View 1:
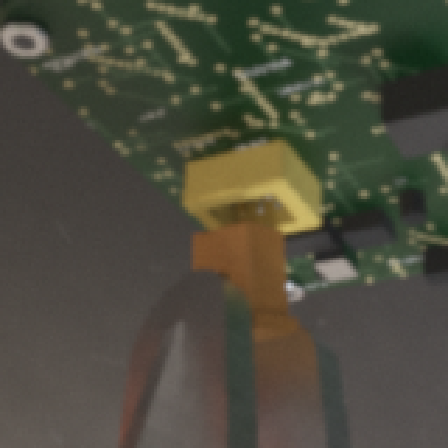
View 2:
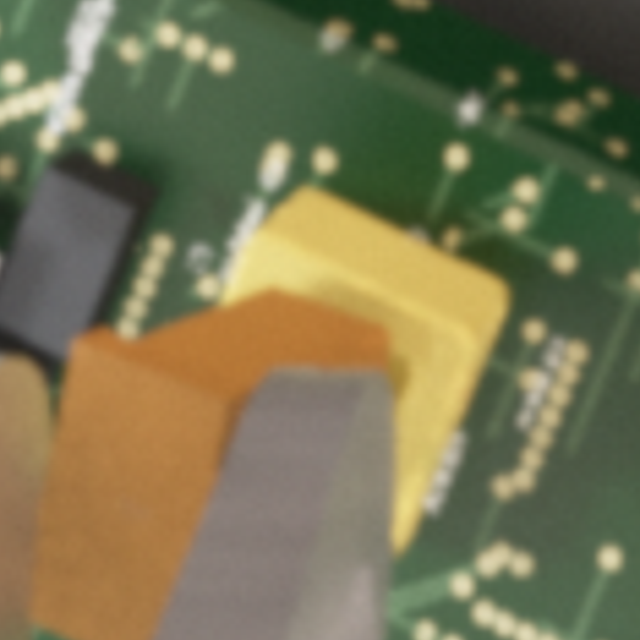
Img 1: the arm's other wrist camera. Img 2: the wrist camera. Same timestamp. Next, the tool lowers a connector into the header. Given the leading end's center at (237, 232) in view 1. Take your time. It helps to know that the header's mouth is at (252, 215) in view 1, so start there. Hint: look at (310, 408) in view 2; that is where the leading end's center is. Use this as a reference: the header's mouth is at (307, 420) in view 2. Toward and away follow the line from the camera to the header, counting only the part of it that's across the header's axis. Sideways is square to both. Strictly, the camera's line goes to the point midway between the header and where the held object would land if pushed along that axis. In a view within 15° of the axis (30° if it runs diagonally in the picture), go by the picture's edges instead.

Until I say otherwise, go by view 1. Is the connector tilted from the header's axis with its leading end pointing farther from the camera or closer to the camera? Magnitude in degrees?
14 degrees closer

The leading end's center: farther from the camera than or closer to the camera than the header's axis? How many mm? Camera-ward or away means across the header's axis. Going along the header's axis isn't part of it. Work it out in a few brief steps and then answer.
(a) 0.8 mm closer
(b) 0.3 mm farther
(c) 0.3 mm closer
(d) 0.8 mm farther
View 1: leading end at (237, 232), header at (252, 215)
View 2: leading end at (310, 408), header at (307, 420)
Let g be the gap along the axis, d the offset away from view 1's camera, and s the offset to the right in view 1
s ≈ -2.1 mm
In view 1 it looks 2.5 mm out along the axis: 0.87 g + 0.49 d = 2.5
In view 2 it looks -0.3 mm across the axis (right is positive): -0.98 d - 0.22 s = -0.3
Solving: g = 2.4 mm, d = 0.8 mm
Answer: d

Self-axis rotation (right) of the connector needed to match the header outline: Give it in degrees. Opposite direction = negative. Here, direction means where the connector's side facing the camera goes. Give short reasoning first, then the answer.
Across its leading end, its midline runs from (209, 239) to (266, 224)
Matched to the header, that would run from (204, 238) to (271, 225)
So it's rolled about 13° left
Answer: 13

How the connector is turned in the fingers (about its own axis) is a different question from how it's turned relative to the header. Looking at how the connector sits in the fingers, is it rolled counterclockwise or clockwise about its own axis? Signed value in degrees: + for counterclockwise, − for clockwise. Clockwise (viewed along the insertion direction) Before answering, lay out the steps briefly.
Across its leading end, its midline runs from (209, 239) to (266, 224)
Square in the fingers, that would run from (213, 240) to (262, 223)
So it's rolled about 9° clockwise
Answer: -9

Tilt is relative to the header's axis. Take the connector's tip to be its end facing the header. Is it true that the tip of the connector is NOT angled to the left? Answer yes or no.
no

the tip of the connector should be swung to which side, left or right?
right

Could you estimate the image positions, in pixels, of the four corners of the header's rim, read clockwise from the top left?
(204, 209), (273, 193), (299, 221), (232, 236)

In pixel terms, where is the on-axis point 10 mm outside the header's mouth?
(249, 278)

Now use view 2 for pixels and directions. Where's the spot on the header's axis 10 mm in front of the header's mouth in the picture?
(229, 516)

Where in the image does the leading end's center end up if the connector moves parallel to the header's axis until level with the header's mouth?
(327, 387)

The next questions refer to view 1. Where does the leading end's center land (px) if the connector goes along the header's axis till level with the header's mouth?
(238, 217)

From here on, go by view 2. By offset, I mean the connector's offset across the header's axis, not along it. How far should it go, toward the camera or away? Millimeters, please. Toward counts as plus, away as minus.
-2.2 mm

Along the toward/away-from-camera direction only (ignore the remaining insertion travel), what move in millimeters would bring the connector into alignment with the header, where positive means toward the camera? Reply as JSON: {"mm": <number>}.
{"mm": -2.2}
